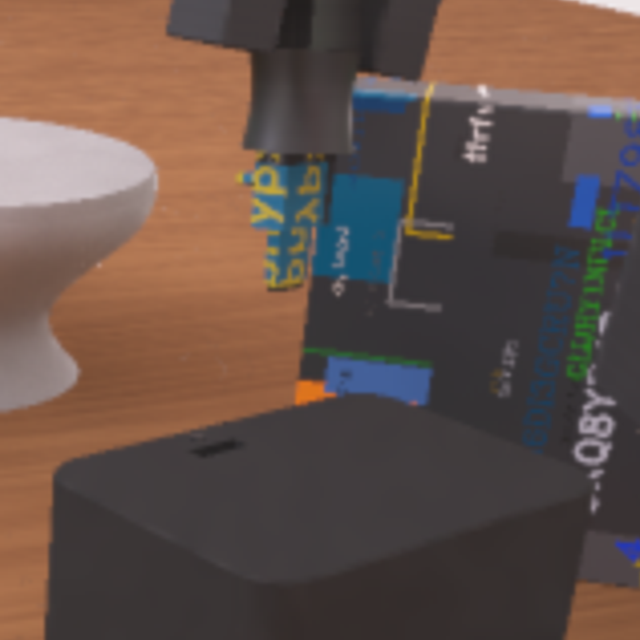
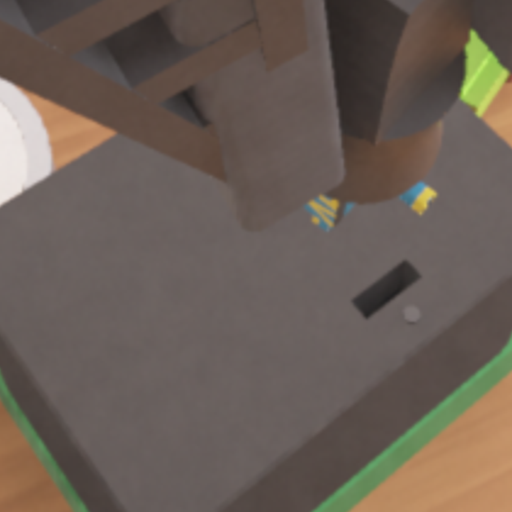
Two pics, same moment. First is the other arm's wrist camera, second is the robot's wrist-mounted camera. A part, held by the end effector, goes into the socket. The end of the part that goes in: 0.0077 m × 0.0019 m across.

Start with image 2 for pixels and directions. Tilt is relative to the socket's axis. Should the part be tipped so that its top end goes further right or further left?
left

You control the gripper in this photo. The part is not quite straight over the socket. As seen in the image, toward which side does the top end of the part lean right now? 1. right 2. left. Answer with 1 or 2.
1

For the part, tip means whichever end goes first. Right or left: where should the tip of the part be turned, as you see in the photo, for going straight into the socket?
right

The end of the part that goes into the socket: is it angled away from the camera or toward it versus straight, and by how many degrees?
Away from the camera, 7°

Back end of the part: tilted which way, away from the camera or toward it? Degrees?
Toward the camera, 7°

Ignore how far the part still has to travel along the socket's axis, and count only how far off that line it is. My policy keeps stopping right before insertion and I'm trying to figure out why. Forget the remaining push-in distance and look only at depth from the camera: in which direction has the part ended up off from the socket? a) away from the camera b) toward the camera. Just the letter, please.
b

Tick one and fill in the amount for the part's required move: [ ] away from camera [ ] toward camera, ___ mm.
Away from camera, 3.0 mm

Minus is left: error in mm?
-6.4 mm

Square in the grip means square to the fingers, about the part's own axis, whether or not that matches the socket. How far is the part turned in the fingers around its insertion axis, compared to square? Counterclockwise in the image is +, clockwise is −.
19°

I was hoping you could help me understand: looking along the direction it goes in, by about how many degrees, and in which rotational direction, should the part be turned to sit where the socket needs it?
11° clockwise

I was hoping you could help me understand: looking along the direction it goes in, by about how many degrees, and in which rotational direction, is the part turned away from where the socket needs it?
11° counterclockwise

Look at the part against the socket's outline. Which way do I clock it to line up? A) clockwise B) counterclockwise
A
